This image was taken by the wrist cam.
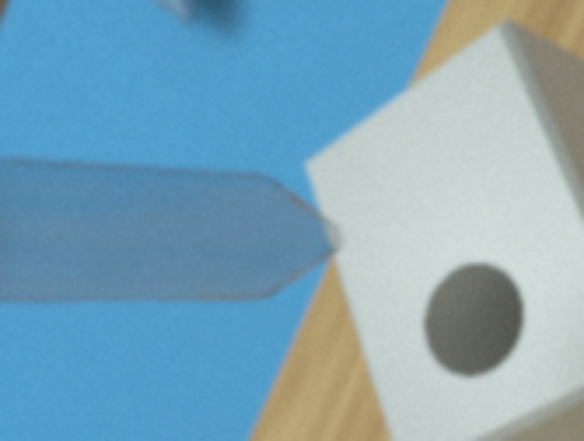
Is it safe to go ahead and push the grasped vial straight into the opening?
No. Tilt the grasped vial's tail end 12 degrees toward the top of the picture, pivoting on its tip. Shift the grasped vial 0.45 cm toward the bottom of the picture and 0.11 cm nearer to the camera. Then guide it straight in.
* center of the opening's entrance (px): [472, 319]
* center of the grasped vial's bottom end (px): [332, 238]
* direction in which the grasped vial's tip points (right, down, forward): [0.82, 0.04, 0.57]
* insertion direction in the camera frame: [0.79, 0.24, 0.57]
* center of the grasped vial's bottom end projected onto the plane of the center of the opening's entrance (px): [476, 286]
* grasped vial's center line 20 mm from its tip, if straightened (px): [221, 201]
